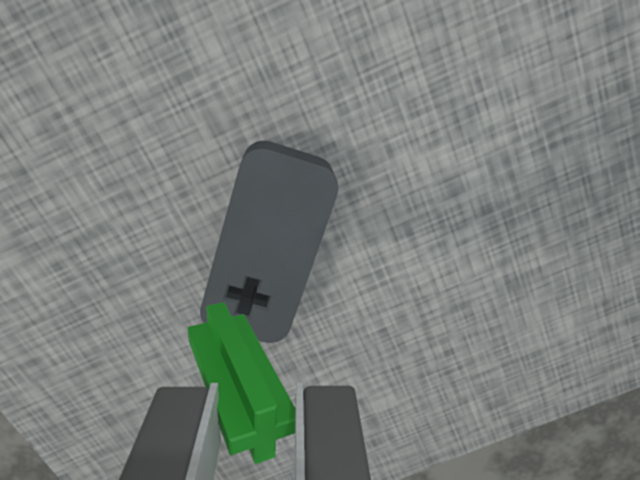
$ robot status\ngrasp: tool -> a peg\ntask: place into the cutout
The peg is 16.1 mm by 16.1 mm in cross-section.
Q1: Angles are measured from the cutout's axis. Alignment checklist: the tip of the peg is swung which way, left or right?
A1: left

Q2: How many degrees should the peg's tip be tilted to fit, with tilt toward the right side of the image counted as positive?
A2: 23°

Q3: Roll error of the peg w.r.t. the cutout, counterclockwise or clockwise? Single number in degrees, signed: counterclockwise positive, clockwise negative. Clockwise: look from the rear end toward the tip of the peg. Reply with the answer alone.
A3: 17

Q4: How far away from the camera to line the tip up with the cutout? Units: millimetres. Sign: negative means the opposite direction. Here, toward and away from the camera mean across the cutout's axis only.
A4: 14

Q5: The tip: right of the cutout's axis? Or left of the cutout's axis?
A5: left

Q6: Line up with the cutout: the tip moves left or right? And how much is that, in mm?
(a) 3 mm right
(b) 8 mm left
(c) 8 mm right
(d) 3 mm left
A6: c

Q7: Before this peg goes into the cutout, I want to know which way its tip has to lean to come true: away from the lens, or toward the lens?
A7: Away from the lens

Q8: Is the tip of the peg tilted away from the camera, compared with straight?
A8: No

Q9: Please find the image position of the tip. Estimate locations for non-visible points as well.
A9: (216, 326)

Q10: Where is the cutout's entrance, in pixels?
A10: (247, 297)

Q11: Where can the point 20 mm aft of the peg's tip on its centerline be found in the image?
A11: (237, 372)

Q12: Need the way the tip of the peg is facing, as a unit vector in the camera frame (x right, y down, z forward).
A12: [-0.43, -0.44, 0.79]

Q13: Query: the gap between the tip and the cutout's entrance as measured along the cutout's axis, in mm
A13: 47

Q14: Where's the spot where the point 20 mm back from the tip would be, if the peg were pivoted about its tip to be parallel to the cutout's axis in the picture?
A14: (205, 369)

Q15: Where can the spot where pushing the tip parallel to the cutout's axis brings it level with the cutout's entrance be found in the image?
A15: (232, 260)
